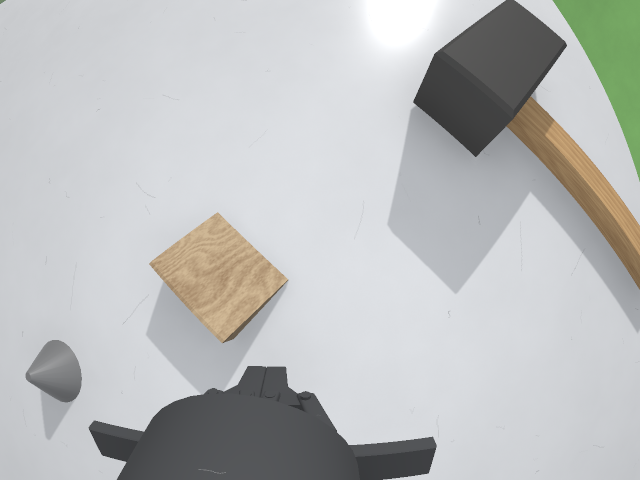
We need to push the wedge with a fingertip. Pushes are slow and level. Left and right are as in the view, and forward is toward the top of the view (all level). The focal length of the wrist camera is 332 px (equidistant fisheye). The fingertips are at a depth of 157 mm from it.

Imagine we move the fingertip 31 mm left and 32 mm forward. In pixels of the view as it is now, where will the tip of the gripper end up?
(209, 313)

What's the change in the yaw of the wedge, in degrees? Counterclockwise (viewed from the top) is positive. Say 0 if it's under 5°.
-21

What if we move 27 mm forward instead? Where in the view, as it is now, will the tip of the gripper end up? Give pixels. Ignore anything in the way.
(267, 324)

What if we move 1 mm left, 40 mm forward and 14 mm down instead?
(270, 300)

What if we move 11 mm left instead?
(247, 376)

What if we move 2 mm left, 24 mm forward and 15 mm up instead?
(257, 334)
